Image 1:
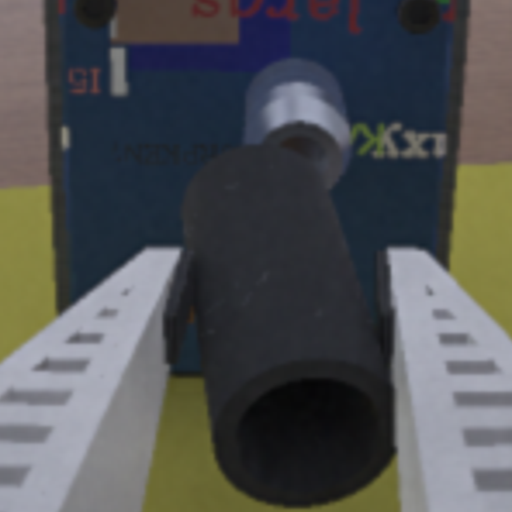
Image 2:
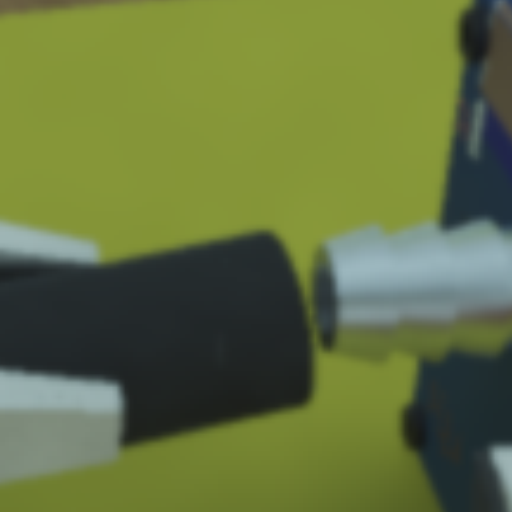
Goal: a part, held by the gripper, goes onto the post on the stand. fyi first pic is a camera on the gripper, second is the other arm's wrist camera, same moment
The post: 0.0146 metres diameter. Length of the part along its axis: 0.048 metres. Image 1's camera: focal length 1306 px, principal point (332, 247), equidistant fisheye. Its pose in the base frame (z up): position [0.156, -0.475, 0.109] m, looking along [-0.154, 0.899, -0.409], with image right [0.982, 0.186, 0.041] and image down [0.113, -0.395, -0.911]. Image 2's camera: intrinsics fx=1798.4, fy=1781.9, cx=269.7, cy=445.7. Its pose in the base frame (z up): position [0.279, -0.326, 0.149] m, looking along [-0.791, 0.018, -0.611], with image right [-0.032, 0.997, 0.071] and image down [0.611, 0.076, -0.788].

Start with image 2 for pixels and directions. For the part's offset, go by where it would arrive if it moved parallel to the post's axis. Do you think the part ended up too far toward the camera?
No

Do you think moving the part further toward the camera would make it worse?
No

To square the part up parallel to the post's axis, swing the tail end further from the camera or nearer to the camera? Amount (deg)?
Further, 1.8°

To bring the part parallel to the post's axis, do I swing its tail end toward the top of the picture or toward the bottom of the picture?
Up

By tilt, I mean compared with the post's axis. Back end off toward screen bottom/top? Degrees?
Toward screen bottom, 8.7°
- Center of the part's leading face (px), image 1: (256, 209)
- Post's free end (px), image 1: (299, 161)
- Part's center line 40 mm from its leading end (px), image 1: (298, 391)
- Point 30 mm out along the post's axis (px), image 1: (307, 256)
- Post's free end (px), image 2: (324, 298)
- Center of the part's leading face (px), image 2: (286, 318)
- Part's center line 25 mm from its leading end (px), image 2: (57, 368)
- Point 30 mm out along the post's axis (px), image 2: (29, 315)
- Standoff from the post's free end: 2.3 mm
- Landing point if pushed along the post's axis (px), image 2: (307, 316)
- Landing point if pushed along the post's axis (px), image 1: (256, 202)
